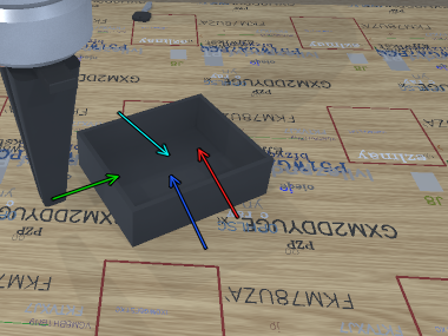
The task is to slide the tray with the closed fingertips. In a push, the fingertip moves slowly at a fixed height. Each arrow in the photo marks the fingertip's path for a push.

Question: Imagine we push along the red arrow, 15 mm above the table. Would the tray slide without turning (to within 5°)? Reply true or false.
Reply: false

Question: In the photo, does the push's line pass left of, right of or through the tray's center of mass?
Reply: Right of it

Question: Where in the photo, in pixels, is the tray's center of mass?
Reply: [169, 167]

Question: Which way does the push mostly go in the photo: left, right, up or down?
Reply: up

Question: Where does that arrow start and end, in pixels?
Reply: From [237, 217] to [199, 149]
